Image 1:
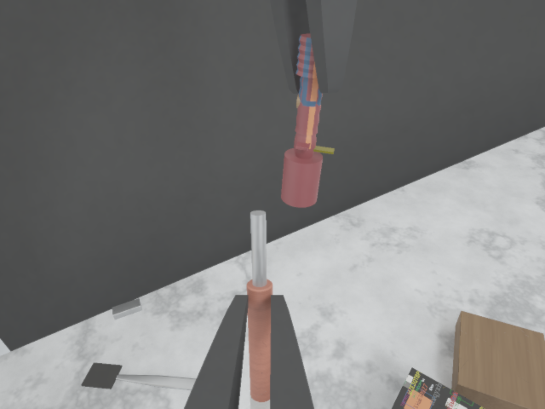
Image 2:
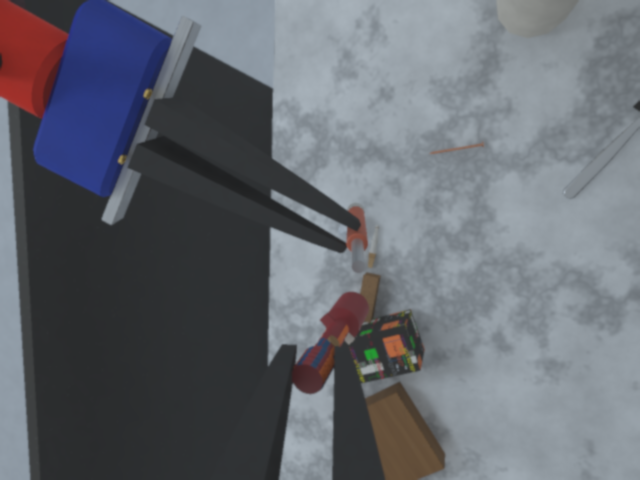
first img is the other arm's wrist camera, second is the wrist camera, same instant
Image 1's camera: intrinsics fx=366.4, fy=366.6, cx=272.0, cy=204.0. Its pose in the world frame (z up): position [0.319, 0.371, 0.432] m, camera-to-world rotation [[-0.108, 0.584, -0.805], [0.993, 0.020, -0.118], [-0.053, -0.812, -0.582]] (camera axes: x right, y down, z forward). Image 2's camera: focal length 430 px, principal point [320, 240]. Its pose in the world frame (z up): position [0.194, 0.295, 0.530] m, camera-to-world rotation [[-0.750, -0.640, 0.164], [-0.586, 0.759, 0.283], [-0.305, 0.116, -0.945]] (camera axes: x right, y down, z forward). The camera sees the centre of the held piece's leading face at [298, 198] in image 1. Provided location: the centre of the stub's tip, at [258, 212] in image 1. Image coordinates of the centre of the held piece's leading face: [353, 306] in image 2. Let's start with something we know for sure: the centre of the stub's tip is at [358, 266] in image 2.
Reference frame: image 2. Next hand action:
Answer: Tilt the held piece's tail end 14° right and 5° away from the camera, pivoting on its leading end. Move the held piece 3.0 mm right and 17.7 mm towards the camera. Then slide it straight on.

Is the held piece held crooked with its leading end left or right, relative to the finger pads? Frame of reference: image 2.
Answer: Right

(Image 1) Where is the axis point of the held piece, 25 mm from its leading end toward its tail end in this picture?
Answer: [305, 141]

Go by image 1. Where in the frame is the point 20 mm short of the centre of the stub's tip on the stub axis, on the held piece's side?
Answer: [257, 163]

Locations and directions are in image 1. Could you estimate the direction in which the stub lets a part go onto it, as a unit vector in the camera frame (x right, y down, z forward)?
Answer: [0.01, 0.95, 0.31]

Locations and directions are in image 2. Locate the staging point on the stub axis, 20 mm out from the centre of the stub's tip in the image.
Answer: [359, 285]

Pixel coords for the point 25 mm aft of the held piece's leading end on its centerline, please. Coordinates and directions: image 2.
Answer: [337, 330]

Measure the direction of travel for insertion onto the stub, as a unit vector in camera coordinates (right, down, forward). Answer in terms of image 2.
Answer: [0.07, -0.31, 0.95]

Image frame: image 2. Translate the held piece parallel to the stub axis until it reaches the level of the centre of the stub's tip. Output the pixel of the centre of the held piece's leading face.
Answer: [353, 302]

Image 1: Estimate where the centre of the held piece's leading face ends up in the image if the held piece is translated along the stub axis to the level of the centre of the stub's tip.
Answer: [298, 207]

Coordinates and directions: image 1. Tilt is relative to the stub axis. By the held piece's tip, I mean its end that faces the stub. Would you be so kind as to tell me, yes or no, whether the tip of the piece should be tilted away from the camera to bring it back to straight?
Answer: No

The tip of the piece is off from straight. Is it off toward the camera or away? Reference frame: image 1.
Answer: away

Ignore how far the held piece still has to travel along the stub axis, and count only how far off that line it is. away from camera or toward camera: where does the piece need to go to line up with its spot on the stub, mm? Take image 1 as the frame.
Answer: toward camera, 7.2 mm

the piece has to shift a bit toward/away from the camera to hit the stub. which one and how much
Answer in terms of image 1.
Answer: toward, 7.2 mm
